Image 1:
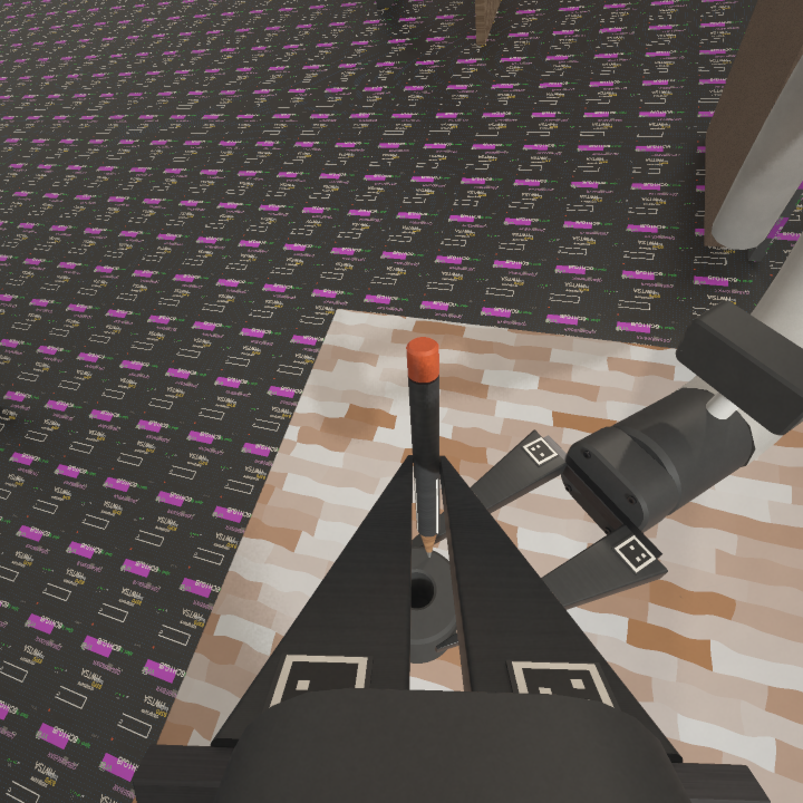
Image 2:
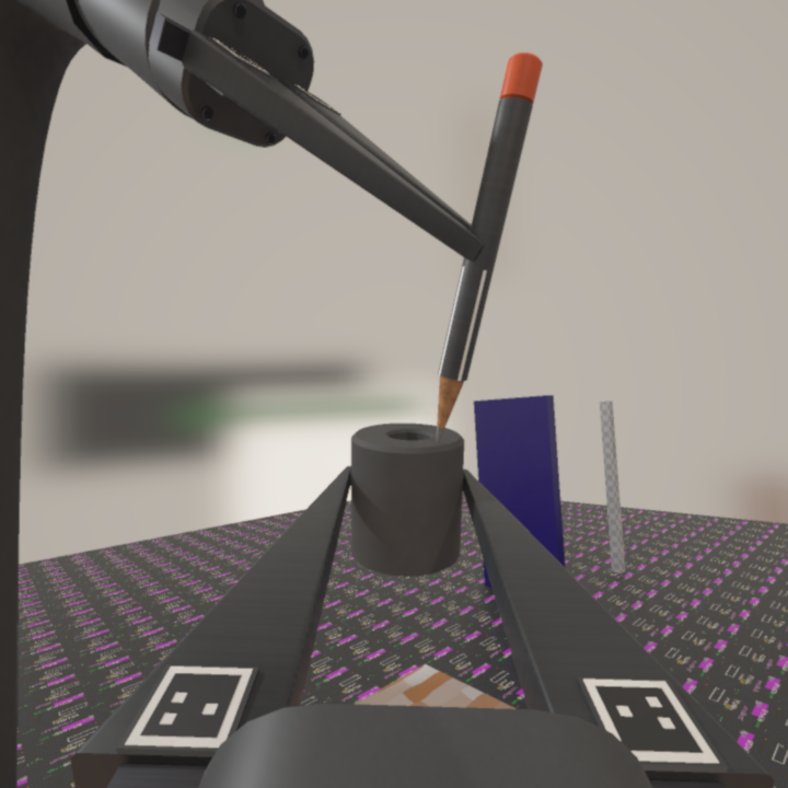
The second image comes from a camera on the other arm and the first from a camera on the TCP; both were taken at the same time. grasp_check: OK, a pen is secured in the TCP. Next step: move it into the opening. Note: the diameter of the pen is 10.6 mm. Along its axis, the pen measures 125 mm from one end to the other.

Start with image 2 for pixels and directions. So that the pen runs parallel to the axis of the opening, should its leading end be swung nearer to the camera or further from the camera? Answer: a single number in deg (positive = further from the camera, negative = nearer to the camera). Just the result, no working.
-4

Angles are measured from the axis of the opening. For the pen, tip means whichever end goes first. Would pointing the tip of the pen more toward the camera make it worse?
No

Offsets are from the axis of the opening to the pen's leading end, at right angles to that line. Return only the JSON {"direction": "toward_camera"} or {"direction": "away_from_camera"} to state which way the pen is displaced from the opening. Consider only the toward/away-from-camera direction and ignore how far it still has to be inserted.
{"direction": "toward_camera"}

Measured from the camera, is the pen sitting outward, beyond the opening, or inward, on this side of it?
Inward

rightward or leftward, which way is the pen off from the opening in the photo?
rightward
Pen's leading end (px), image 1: (429, 556)
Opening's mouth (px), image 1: (416, 589)
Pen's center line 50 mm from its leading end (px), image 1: (427, 492)
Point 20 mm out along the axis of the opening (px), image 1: (415, 575)
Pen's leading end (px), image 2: (437, 442)
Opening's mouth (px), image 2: (409, 434)
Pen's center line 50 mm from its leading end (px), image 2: (468, 306)
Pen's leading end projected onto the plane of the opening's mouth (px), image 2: (437, 443)
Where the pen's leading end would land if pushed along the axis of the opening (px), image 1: (429, 557)

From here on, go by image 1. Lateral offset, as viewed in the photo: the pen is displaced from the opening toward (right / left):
Right

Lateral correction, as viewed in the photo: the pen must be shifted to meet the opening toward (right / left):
Left

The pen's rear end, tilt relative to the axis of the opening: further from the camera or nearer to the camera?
Further
